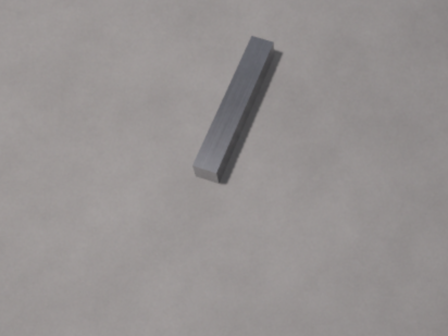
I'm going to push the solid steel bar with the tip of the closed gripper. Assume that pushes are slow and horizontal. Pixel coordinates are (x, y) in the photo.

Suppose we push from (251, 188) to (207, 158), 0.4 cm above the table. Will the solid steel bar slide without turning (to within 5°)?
No.
